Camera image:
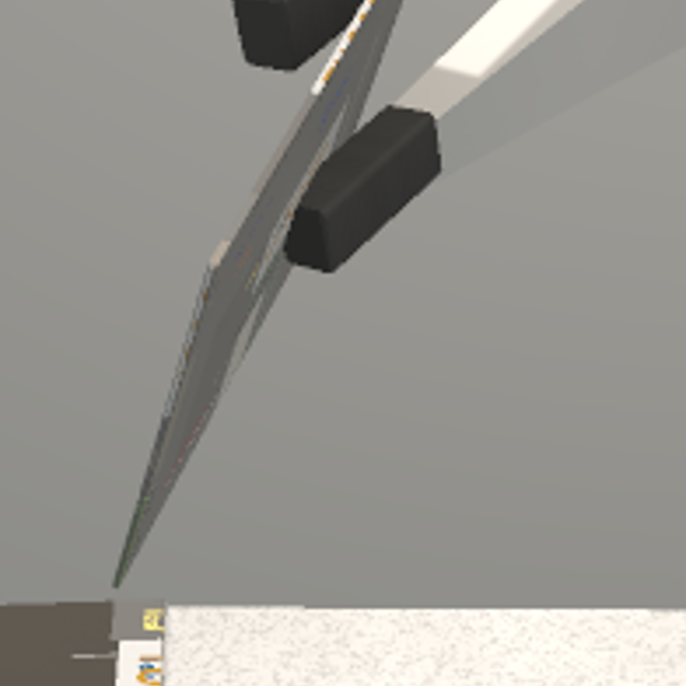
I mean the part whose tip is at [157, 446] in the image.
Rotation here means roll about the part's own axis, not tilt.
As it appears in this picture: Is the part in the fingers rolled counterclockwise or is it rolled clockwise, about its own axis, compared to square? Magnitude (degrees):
Clockwise, 26.0°

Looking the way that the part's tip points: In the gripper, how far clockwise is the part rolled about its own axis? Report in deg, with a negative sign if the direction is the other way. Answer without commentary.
-26.0

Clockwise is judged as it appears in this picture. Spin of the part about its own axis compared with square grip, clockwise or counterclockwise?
Clockwise
